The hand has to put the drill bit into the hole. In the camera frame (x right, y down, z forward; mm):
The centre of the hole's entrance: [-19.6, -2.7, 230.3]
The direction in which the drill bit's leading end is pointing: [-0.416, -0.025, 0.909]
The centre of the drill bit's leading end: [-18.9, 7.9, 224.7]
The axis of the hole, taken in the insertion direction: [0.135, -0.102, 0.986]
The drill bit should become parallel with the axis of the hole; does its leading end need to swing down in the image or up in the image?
Up

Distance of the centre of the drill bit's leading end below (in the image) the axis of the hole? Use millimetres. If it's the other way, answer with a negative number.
10

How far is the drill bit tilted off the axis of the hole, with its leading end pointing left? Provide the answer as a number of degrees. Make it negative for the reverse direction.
32.3

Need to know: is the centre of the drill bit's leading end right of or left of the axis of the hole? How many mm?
2 mm right
